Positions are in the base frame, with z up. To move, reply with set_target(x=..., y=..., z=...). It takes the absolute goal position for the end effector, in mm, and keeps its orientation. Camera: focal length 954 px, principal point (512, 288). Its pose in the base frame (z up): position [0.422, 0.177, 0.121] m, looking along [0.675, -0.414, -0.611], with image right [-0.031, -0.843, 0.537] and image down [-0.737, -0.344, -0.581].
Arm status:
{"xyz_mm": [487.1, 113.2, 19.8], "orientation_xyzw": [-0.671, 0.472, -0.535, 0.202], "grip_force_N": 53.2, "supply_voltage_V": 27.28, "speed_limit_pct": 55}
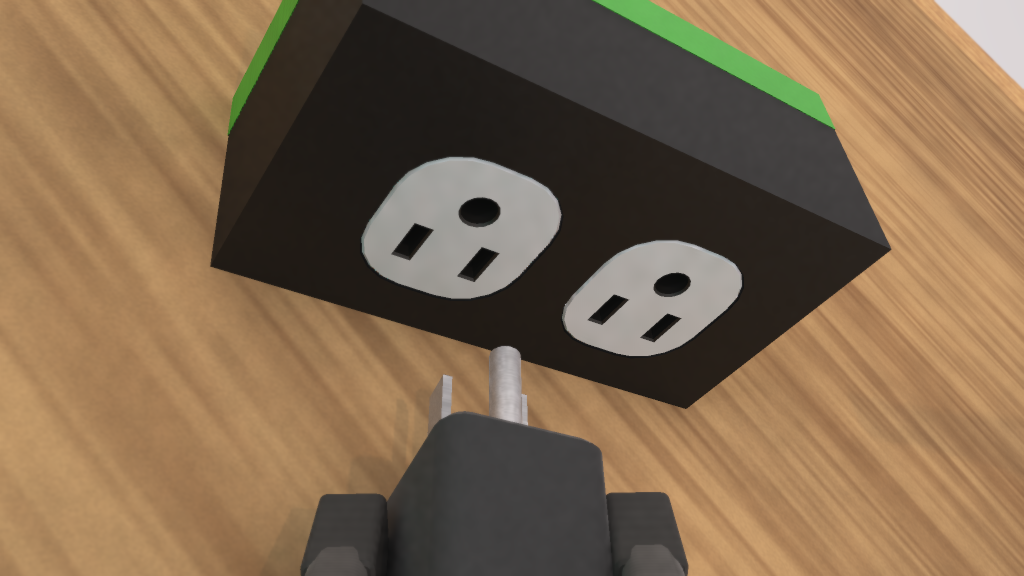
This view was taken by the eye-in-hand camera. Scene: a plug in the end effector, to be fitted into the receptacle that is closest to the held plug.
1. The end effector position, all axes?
[487.1, 113.2, 19.8]
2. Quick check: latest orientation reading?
[-0.671, 0.472, -0.535, 0.202]
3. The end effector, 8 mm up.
set_target(x=487.1, y=113.2, z=27.8)
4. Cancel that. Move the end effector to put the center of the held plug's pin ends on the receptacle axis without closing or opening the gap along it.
set_target(x=486.6, y=120.1, z=25.3)
